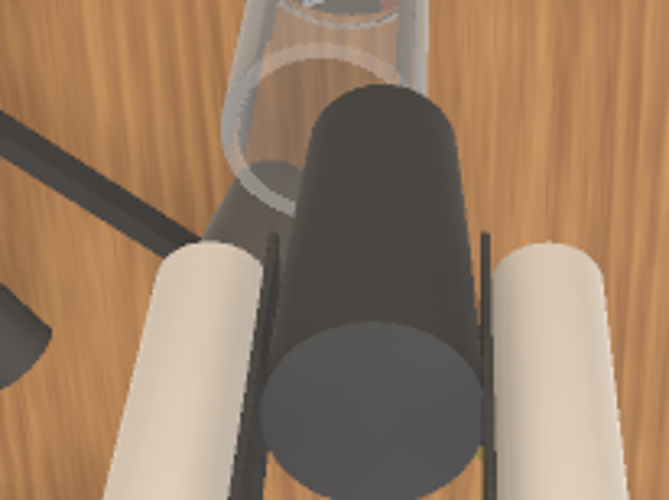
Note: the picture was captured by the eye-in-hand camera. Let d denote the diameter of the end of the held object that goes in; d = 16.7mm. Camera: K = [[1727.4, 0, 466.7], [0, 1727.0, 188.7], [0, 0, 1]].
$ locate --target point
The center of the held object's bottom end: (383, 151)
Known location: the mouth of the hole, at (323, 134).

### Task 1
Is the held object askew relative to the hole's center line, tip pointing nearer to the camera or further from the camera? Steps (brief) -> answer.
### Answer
Tip at (383, 151)
30 mm back along its center line: (377, 313)
If it were straight, that would be at (373, 327)
The difference has a component of 14.2 px nearer to the camera
At about 9.48 px/mm, that's 14.2 / 9.48 = 1.5 mm
Its rear end leans asin(1.5 / 30) = 3° that way, so its tip points further from the camera
Answer: further
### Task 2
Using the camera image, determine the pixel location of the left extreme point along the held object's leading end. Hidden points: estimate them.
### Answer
(308, 145)
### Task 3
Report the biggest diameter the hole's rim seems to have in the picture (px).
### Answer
172 px
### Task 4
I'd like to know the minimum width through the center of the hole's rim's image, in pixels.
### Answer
148 px
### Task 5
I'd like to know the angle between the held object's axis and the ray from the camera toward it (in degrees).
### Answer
28°
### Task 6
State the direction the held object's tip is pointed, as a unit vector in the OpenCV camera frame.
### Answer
[-0.03, -0.48, 0.88]
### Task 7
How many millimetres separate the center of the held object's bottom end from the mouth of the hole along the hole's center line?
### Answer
2.9 mm
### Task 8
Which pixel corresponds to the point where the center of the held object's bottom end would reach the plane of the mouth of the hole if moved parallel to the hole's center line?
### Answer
(383, 136)
